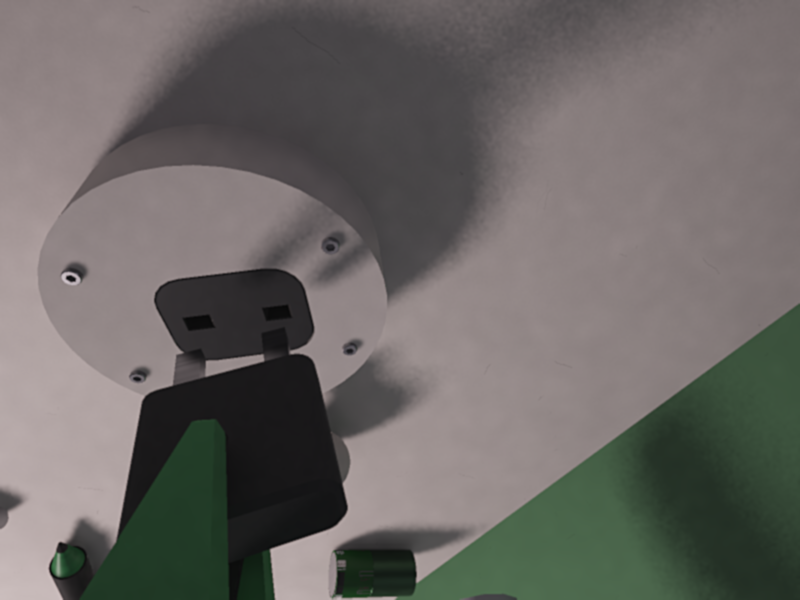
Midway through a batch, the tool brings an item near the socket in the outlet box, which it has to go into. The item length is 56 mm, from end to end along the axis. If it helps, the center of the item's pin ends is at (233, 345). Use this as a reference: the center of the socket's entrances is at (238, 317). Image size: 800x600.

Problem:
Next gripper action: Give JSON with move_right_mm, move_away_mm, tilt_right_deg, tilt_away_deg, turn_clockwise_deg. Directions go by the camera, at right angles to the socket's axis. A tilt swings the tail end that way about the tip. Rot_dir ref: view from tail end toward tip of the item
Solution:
{"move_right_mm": 0.1, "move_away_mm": -0.2, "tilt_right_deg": -7, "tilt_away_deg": 10, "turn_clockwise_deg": 1}

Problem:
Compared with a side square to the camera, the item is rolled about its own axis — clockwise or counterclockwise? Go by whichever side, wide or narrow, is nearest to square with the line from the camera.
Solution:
counterclockwise

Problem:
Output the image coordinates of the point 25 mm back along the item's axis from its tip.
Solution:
(235, 413)

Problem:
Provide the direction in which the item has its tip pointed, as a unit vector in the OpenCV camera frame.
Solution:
[-0.28, -0.55, 0.79]

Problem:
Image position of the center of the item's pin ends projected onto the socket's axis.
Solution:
(234, 344)
